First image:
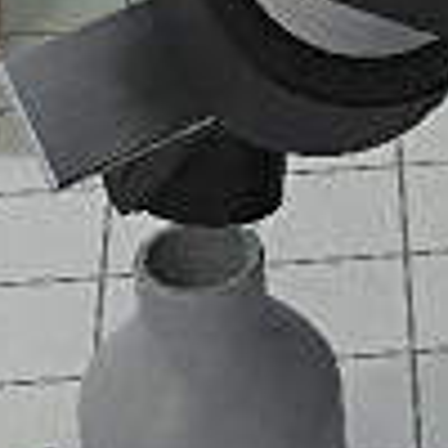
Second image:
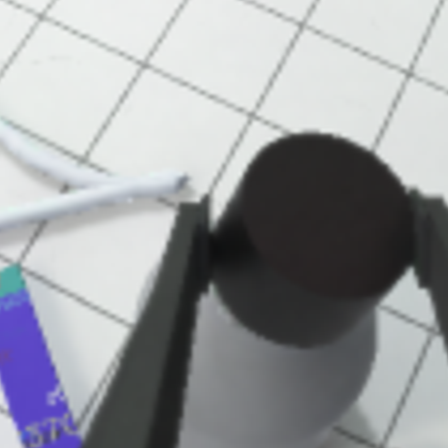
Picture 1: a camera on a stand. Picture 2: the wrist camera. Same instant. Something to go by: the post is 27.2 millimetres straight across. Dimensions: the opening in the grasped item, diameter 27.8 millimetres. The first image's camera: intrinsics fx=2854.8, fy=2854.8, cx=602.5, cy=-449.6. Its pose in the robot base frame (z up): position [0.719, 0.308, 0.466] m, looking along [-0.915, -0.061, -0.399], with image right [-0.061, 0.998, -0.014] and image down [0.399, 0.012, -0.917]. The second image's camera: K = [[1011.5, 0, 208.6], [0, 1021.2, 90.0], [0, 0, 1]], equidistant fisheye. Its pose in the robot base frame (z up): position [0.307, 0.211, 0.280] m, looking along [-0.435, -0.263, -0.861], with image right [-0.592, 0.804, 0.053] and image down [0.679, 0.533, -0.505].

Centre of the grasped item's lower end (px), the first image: (207, 195)
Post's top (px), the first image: (198, 255)
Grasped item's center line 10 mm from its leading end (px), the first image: (210, 149)
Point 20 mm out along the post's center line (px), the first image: (191, 176)
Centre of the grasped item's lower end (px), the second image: (292, 267)
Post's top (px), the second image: (275, 272)
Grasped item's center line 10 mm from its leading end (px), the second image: (311, 240)
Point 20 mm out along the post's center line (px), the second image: (287, 233)
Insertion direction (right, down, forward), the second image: [-0.05, 0.51, 0.86]
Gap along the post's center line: 18.3 mm
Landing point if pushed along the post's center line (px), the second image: (279, 300)
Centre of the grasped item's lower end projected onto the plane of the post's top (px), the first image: (213, 268)
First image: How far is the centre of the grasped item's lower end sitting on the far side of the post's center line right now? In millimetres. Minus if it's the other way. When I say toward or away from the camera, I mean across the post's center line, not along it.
-5.0
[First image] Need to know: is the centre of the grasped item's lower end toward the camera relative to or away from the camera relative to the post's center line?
Toward
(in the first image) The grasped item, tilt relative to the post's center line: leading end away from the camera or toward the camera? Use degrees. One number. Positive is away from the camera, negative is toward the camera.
-11
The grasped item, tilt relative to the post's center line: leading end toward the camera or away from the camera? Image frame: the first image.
Toward
